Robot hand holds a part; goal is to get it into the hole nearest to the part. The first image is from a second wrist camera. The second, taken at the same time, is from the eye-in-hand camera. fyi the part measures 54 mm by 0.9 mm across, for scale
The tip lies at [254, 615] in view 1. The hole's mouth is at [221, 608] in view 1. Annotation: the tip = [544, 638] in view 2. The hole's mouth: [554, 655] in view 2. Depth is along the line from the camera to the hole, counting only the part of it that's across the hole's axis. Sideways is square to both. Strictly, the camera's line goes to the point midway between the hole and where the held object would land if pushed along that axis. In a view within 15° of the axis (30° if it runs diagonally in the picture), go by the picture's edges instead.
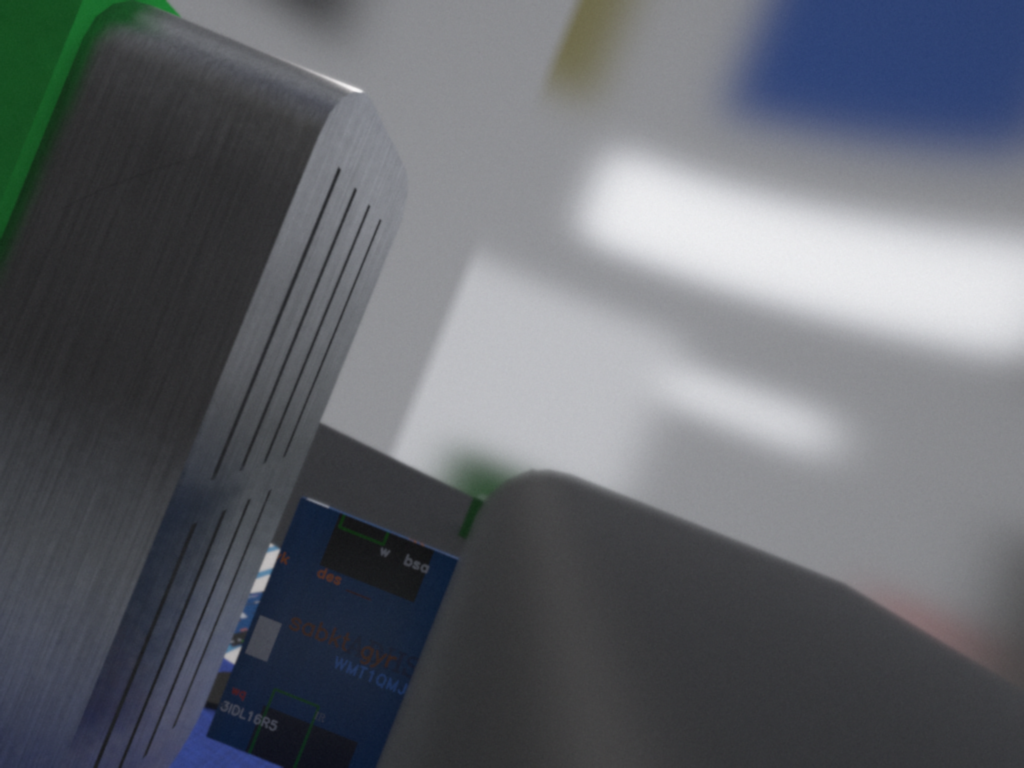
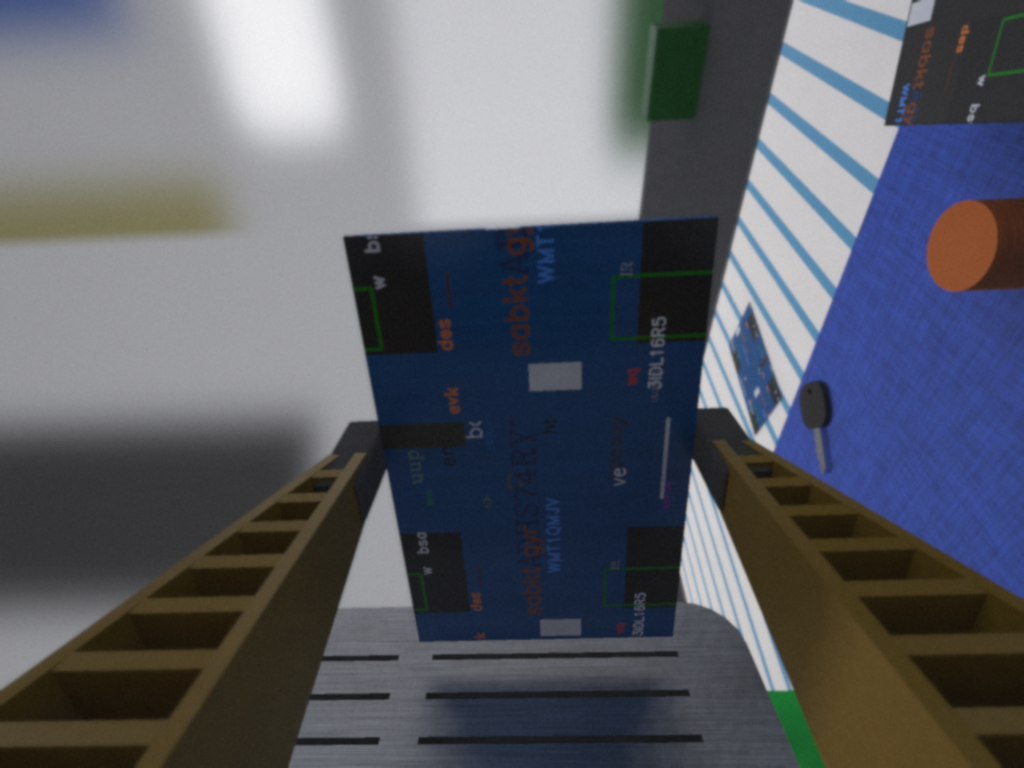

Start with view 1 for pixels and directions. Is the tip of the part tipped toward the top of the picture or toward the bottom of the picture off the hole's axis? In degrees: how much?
0 degrees

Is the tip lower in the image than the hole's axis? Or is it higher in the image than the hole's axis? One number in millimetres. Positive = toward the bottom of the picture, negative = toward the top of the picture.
-1.0

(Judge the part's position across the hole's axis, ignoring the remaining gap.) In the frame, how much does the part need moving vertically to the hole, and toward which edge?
1.0 mm, toward the bottom edge

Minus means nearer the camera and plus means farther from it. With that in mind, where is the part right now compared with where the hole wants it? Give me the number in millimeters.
-2.1 mm

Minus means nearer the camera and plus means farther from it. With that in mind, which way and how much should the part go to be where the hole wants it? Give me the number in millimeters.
+2.1 mm
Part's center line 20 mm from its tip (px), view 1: [342, 651]
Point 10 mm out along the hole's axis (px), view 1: [265, 626]
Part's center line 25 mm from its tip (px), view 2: [541, 549]
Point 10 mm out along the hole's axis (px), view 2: [553, 623]
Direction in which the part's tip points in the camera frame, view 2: [0.06, 0.90, 0.44]
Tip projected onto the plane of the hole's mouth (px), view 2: [545, 661]
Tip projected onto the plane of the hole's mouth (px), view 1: [222, 602]

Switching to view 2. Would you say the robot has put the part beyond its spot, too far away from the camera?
No

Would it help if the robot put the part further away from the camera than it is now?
Yes
